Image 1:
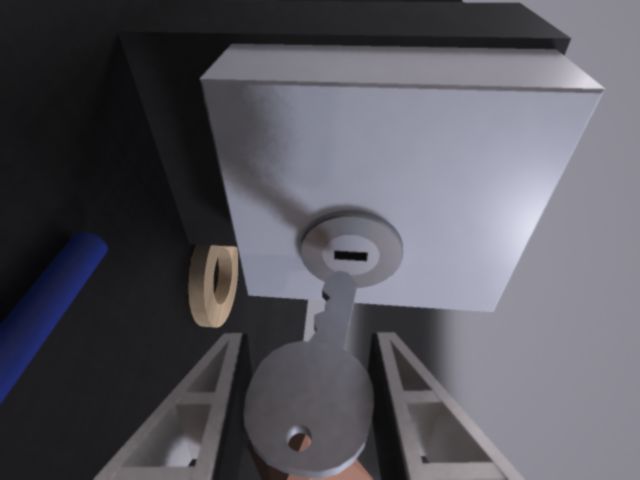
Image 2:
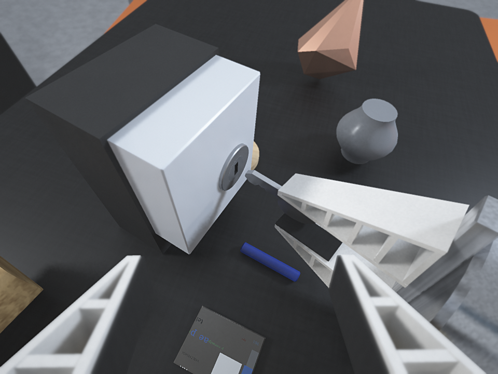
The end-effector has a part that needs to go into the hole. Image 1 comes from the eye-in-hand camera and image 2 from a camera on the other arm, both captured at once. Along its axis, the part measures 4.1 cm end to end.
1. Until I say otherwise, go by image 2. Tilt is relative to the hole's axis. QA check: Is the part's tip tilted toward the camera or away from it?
The tip is tilted 7° toward the camera.
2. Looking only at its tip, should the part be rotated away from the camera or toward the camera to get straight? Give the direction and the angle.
Away from the camera, 7°
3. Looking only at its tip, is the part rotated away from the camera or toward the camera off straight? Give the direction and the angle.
Toward the camera, 7°
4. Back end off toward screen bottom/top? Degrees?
Toward screen bottom, 4°
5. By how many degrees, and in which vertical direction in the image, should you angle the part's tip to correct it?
4° down
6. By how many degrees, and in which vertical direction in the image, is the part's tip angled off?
4° up
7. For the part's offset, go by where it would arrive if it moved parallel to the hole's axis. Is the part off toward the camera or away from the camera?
away from the camera
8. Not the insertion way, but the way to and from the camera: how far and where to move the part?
2.2 mm closer to the camera
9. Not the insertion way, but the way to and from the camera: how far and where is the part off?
2.2 mm too far from the camera
